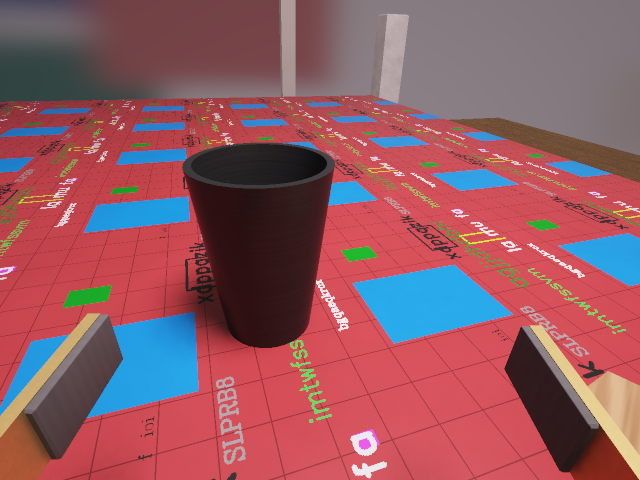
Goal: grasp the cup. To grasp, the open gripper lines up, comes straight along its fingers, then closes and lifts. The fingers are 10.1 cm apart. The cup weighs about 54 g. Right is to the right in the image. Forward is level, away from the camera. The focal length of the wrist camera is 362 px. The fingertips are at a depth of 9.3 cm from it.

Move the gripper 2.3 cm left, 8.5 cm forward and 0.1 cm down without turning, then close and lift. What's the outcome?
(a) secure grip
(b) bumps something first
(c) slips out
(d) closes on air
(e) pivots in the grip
a

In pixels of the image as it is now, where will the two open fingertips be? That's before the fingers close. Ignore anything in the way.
(156, 204) and (375, 210)
